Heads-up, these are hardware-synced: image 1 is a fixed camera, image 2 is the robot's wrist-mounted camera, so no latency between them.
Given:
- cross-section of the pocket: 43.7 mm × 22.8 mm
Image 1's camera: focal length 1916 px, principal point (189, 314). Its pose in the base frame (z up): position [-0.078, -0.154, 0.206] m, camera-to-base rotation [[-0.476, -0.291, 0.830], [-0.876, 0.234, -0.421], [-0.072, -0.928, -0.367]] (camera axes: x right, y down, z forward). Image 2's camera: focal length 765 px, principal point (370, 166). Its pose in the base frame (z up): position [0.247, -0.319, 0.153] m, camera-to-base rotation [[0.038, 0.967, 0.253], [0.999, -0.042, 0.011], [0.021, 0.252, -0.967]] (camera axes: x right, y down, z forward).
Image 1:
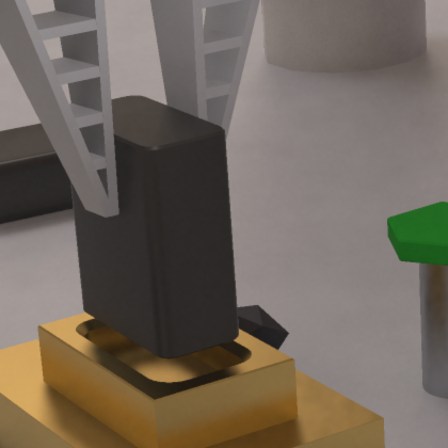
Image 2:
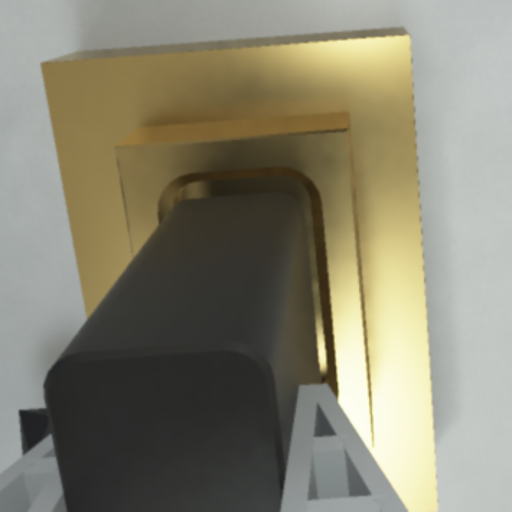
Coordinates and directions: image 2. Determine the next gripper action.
It's lined up and straight, so slide it straight in.

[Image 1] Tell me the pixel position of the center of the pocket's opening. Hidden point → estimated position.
(161, 341)

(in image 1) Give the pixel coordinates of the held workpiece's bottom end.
(159, 323)

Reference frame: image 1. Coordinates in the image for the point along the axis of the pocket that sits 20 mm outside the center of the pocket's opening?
(155, 262)

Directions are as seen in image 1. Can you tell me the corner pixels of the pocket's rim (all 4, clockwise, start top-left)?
(77, 326), (157, 303), (251, 356), (165, 382)

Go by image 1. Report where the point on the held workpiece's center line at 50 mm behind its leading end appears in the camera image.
(142, 120)

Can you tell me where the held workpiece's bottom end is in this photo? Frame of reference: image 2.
(248, 320)

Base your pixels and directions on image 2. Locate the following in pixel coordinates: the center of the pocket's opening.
(251, 306)

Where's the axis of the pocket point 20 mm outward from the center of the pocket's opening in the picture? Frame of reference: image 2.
(233, 366)

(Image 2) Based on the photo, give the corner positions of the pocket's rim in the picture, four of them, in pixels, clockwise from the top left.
(165, 187), (307, 176), (330, 416), (200, 426)

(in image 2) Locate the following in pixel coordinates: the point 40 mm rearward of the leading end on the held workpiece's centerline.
(201, 478)

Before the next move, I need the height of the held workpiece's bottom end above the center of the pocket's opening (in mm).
4.4 mm

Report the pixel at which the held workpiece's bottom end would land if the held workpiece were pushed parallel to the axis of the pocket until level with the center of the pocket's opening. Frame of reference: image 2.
(251, 308)

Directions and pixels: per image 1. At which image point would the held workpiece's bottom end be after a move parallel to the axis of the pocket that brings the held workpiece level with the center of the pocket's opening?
(160, 340)
